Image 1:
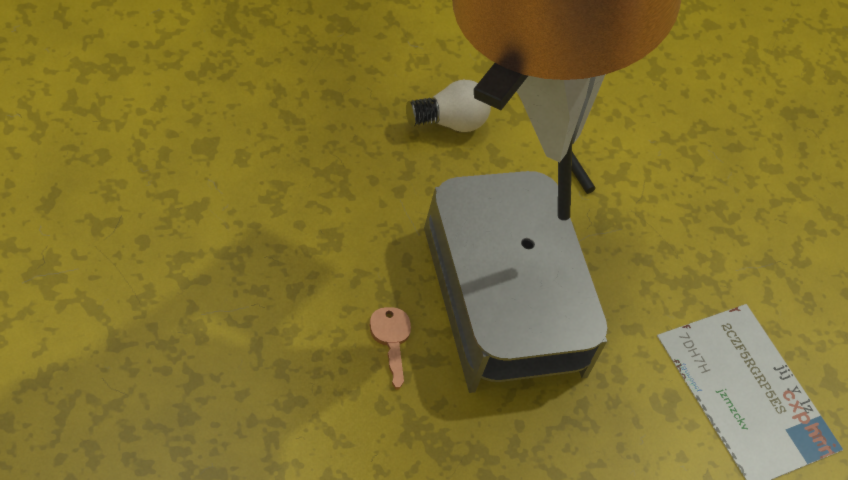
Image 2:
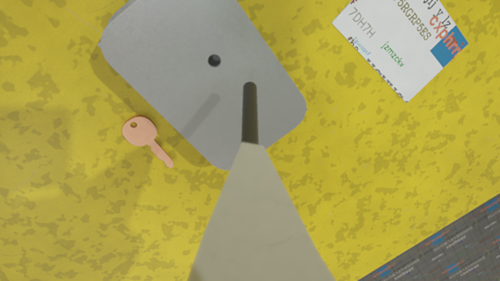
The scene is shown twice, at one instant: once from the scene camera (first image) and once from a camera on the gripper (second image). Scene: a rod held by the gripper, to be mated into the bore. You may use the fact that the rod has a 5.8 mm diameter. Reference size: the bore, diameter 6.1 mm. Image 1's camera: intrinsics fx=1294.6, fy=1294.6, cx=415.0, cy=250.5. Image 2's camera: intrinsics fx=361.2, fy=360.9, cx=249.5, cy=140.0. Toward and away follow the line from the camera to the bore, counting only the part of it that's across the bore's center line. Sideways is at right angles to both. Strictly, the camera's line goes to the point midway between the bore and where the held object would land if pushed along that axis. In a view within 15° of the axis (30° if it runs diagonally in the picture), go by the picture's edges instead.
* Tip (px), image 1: (564, 215)
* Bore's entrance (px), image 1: (527, 243)
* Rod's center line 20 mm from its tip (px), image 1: (564, 188)
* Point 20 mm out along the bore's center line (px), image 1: (537, 218)
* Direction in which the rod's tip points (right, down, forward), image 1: [0.08, 0.55, 0.83]
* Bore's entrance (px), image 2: (214, 60)
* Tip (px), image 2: (249, 87)
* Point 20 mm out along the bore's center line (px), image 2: (220, 75)
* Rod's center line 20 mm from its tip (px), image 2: (249, 113)
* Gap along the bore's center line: 3.21 cm
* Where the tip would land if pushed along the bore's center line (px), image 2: (235, 63)
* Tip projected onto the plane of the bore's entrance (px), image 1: (546, 255)
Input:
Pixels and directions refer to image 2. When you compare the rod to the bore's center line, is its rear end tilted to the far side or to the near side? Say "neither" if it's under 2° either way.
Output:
neither
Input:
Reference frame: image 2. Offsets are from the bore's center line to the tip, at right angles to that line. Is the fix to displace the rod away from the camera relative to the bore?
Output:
No
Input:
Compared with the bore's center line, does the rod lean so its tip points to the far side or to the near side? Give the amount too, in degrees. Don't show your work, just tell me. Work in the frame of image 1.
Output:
Far side, 6°
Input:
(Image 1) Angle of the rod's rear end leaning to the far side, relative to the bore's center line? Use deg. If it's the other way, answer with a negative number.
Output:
-6
